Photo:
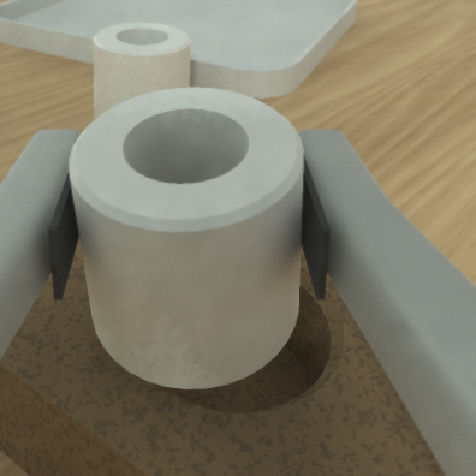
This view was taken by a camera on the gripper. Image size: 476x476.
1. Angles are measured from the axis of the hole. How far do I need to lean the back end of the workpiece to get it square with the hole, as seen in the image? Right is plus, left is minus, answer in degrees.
4°

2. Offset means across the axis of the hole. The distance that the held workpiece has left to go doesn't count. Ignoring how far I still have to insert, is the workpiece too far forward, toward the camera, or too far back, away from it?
It's too far forward.

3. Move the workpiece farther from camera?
Yes

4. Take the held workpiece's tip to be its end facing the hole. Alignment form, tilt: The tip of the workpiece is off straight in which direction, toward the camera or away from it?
The tip is off straight by 7° away from the camera.

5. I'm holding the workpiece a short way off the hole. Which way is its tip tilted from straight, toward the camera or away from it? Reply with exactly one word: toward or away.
away

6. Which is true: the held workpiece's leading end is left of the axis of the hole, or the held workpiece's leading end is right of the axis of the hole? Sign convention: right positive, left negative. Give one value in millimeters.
-6.5

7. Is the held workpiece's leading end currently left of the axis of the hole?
Yes
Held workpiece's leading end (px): [194, 292]
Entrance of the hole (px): [230, 314]
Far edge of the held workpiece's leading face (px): [200, 220]
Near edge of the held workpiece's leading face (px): [187, 389]
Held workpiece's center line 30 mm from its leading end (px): [185, 146]
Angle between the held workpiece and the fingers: 83 deg
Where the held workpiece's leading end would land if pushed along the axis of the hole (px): [193, 329]
